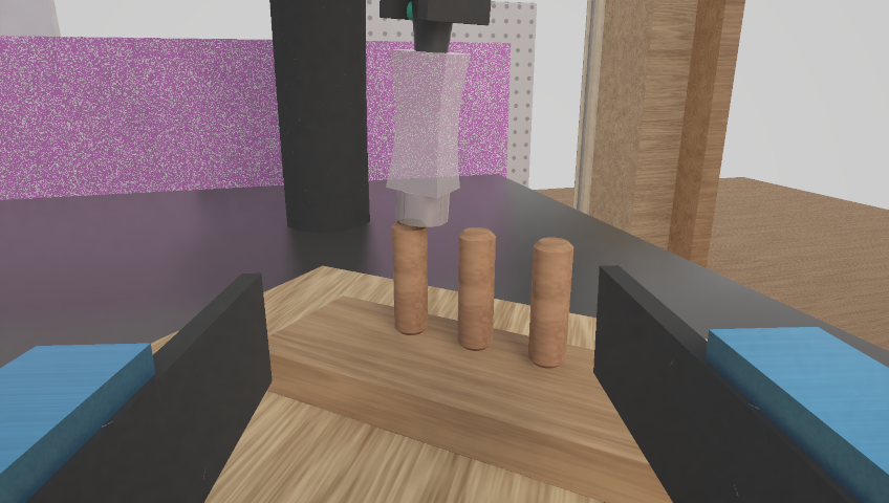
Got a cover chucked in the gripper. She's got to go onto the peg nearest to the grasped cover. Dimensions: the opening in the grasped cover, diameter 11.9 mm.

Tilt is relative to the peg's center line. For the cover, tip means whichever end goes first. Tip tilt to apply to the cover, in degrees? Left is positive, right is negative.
-4°
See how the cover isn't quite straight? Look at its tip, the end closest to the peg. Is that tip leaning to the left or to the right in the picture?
Left
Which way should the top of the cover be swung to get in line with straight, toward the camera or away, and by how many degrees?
Away from the camera, 4°
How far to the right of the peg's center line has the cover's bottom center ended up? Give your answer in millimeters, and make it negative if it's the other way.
4.0
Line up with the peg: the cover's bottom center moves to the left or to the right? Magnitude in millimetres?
4.0 mm left
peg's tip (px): (409, 221)
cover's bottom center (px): (421, 219)
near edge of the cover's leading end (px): (422, 227)
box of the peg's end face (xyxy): [396, 218, 421, 224]
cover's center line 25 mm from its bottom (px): (426, 141)
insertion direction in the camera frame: [0.00, 0.95, 0.30]
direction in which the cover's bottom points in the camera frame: [-0.07, 0.93, 0.37]
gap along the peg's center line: 0.9 mm
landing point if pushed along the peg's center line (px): (421, 221)
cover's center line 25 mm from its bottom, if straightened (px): (420, 140)
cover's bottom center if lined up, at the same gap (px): (409, 218)
